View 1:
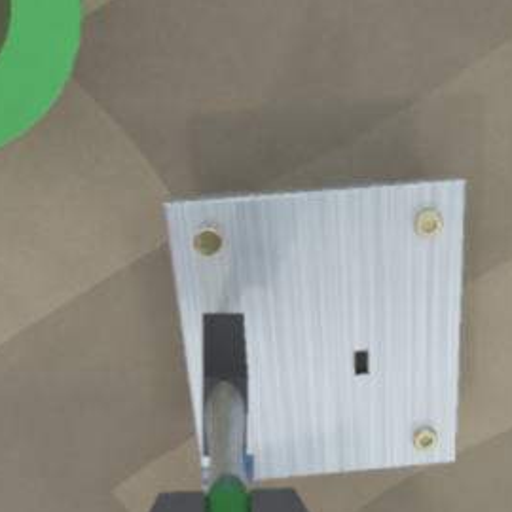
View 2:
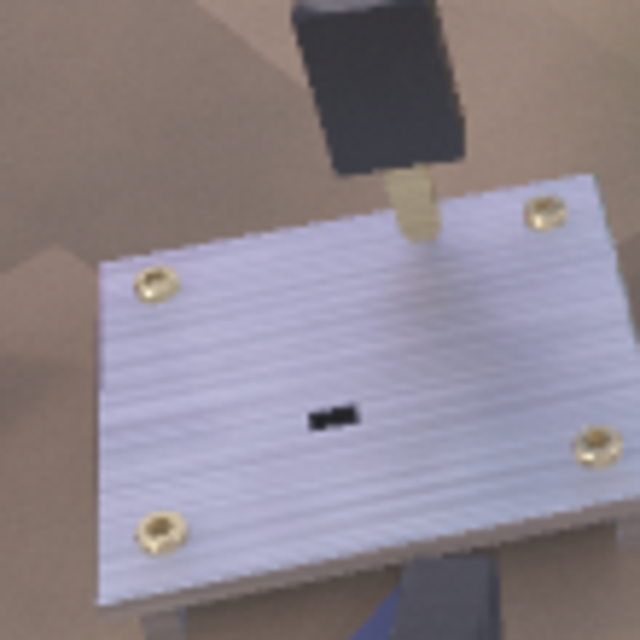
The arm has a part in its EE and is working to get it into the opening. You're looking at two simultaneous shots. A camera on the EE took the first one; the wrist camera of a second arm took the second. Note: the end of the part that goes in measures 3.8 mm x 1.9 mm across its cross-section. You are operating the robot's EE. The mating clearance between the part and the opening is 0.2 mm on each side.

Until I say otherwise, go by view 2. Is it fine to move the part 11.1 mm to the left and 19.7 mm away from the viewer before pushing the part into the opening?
No. That move goes the wrong way. Tilt the part's rear end 2° to the right, pivoting on its tip. Roll it 6° anticlockwise, as seen from its rear end. Shift the part 11.1 mm to the left and 19.7 mm toward the viewer. Then guide it straight in.
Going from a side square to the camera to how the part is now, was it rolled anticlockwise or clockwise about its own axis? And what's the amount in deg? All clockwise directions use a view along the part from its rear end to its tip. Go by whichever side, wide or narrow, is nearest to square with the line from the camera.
Hard to tell from this view: probably between 49° clockwise and 5° clockwise. A closer look or another angle would help.
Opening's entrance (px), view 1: (361, 362)
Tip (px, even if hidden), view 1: (221, 316)
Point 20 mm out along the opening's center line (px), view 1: (381, 429)
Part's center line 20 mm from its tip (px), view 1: (223, 386)
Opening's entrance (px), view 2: (333, 418)
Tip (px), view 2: (424, 237)
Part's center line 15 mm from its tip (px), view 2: (391, 110)
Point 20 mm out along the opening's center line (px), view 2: (288, 240)
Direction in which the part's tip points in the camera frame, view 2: [0.10, 0.76, 0.64]
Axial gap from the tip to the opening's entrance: 0.8 mm
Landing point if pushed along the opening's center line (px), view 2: (425, 244)
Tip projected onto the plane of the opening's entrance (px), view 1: (221, 314)
